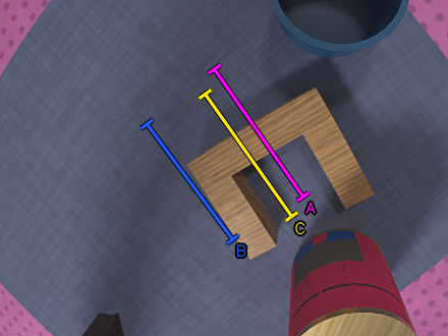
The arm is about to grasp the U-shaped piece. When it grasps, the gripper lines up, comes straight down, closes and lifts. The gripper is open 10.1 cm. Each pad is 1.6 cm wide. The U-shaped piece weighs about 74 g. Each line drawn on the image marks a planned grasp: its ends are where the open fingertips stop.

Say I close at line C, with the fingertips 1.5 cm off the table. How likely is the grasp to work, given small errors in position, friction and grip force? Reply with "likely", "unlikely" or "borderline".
likely
